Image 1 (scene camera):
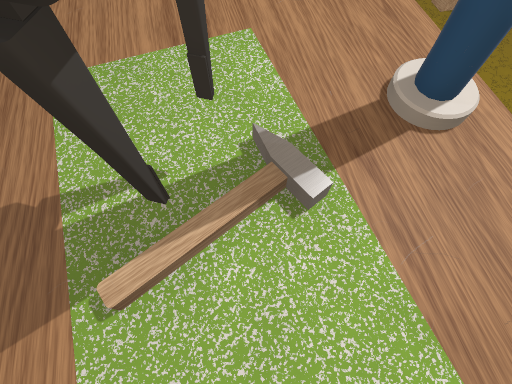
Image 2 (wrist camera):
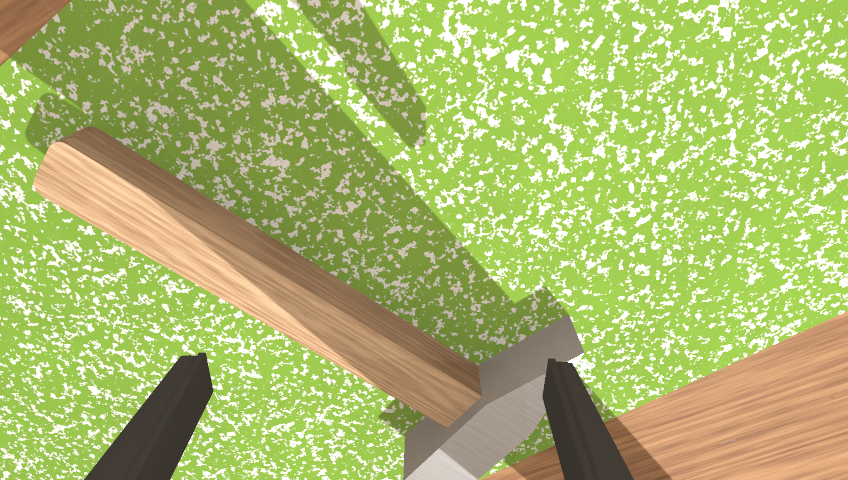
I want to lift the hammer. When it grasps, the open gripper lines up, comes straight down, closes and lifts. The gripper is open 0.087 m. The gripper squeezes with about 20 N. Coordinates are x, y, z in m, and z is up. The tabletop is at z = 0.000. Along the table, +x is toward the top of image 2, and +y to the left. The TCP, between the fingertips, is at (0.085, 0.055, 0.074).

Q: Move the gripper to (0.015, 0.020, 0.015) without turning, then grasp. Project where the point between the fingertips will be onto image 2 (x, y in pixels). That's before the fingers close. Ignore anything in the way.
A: (480, 411)

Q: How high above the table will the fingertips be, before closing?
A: 0.015 m

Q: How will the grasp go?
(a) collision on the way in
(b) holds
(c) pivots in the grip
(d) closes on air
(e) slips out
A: b
